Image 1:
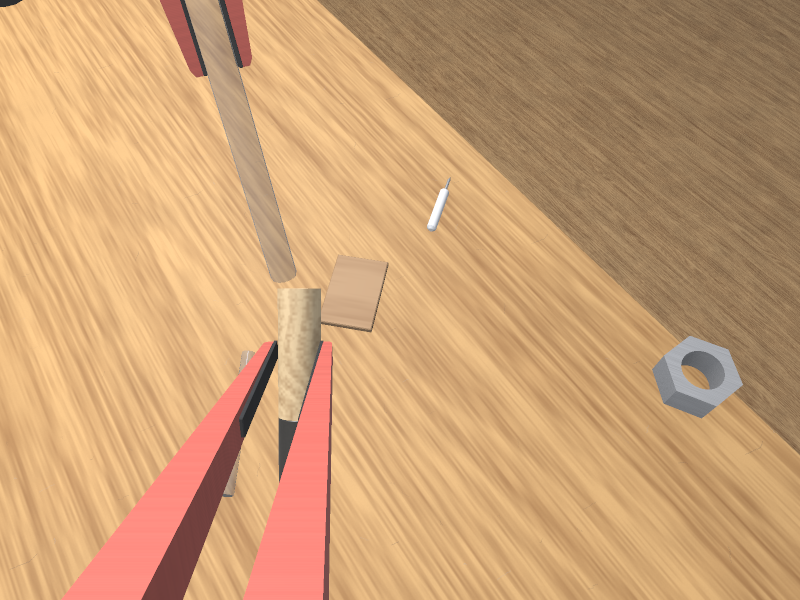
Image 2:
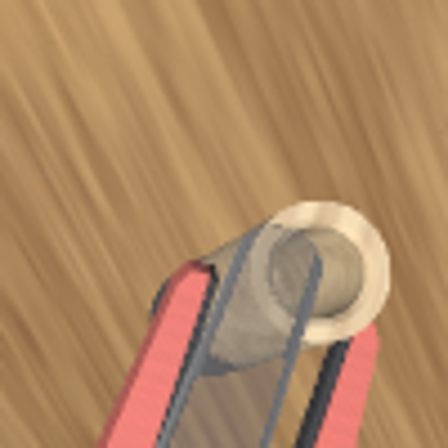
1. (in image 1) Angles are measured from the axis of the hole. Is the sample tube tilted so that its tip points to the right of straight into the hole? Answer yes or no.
yes
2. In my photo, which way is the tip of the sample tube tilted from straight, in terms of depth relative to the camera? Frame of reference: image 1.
Away from the camera
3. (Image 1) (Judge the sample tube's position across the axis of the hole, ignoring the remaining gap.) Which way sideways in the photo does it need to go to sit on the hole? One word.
right
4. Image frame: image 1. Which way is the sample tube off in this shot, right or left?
It's off to the left.
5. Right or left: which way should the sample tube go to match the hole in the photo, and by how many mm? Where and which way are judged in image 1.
Right, 4.6 mm
